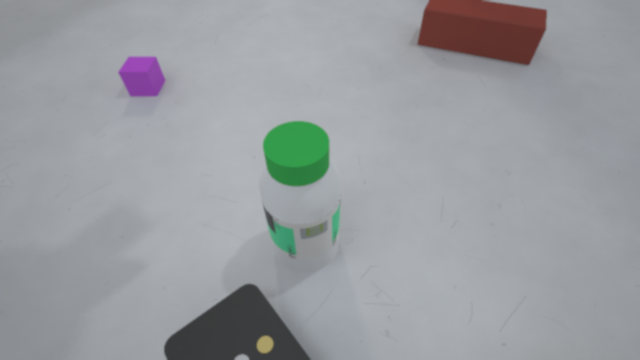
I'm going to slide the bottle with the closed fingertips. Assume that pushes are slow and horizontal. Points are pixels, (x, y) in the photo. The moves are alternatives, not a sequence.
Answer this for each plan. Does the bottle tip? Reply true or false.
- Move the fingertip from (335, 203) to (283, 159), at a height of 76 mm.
true
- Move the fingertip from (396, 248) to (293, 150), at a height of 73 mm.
true
